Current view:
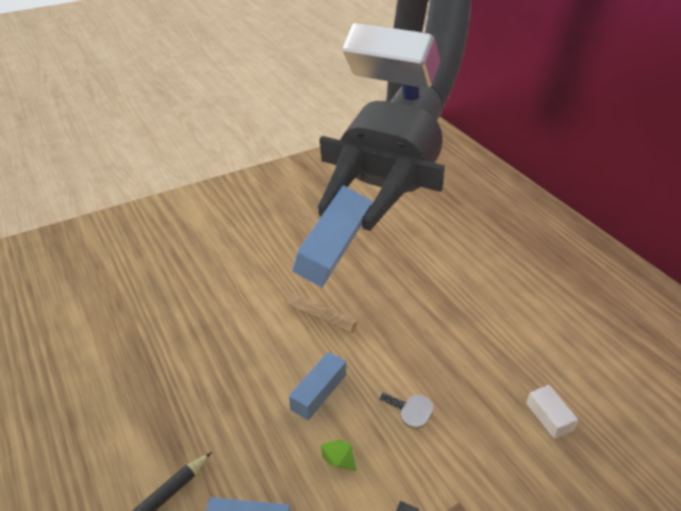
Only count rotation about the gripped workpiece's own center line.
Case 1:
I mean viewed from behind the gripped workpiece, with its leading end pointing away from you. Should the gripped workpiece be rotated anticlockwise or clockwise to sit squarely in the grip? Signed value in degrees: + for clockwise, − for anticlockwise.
17.5
